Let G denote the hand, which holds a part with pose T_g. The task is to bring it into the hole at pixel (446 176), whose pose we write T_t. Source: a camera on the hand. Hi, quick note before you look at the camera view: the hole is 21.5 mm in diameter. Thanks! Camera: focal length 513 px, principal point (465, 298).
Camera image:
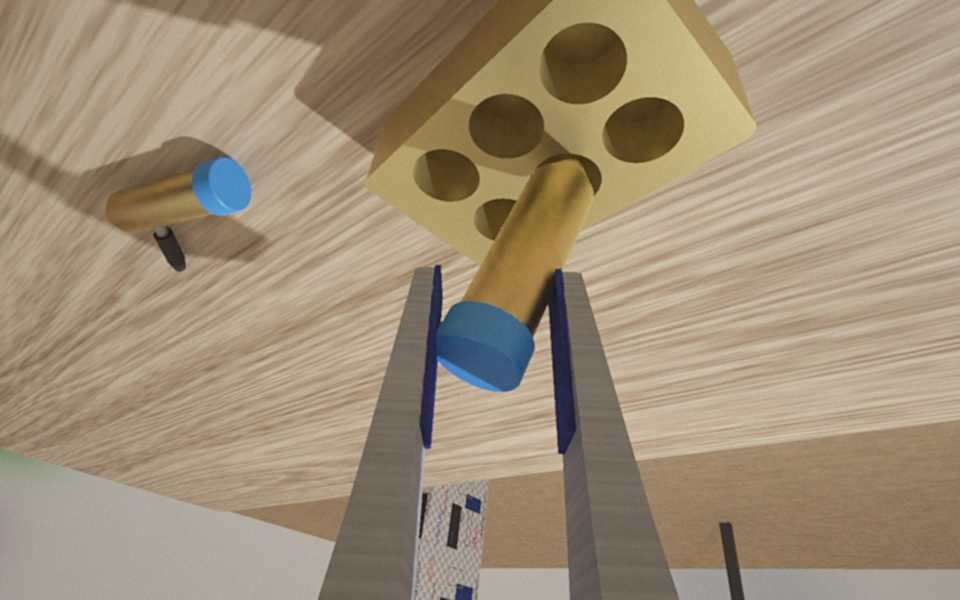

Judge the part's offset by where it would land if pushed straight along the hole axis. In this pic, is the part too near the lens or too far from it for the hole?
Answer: Too near

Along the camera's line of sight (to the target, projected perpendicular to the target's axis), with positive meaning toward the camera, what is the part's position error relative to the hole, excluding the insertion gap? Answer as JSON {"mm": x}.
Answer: {"mm": 9.1}

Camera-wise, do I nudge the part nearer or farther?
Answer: farther

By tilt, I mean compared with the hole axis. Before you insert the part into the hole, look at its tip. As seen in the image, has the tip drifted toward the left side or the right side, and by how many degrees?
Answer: The right side, 17.7 degrees

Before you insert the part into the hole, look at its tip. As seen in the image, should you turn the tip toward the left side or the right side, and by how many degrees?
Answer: The left side, 17.7 degrees

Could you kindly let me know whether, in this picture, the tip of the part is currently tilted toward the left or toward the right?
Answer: The tip is tilted toward the right.

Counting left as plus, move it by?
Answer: 38.0 mm

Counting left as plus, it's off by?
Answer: -38.0 mm
